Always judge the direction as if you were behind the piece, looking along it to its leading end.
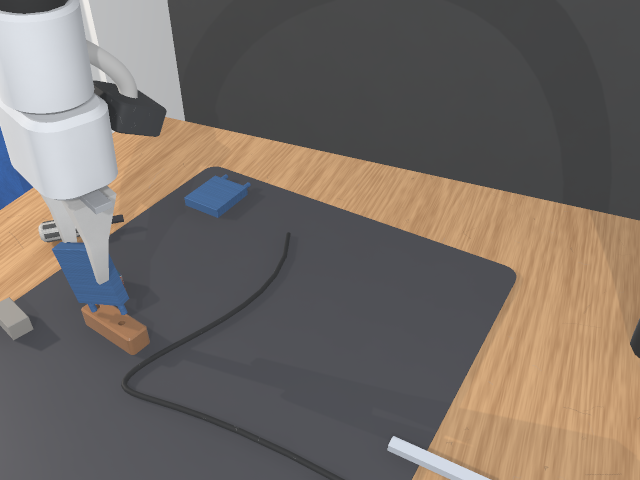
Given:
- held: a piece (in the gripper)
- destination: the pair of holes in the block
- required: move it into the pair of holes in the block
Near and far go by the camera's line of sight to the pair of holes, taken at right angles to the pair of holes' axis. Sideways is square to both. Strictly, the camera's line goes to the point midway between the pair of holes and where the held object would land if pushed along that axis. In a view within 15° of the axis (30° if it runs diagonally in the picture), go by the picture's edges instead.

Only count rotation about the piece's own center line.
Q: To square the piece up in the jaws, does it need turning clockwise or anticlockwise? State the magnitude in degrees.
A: clockwise, 24.6 degrees
